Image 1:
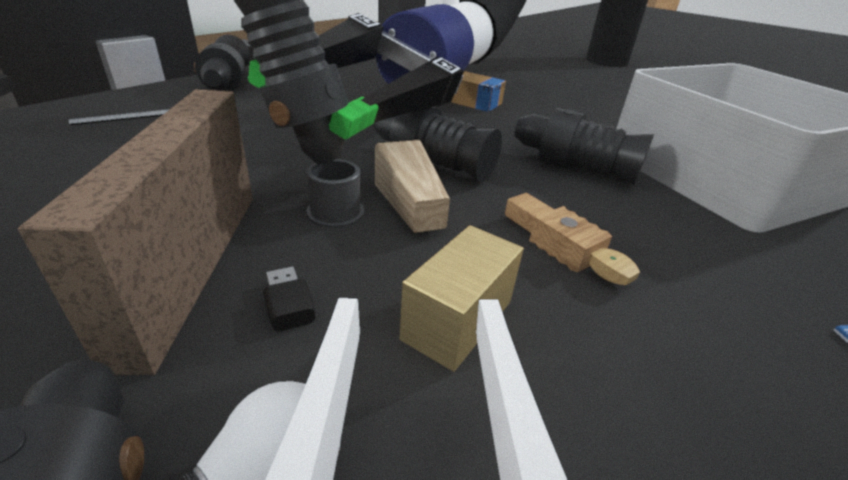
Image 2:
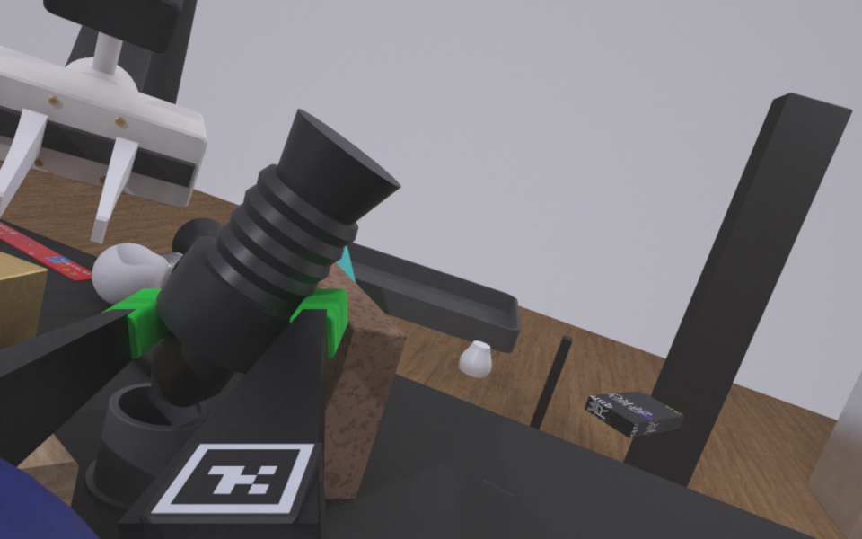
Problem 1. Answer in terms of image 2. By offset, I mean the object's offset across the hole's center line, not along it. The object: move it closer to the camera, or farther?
Farther
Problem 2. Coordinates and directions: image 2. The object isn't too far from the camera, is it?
No, it isn't.
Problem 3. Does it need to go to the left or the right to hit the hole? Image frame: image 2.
left
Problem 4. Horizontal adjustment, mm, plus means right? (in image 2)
-2.6 mm
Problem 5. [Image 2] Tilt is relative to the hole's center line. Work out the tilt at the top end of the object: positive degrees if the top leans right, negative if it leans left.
+20°
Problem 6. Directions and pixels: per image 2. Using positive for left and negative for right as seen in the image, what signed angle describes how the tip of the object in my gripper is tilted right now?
20°
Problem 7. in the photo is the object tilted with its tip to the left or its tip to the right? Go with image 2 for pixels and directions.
left
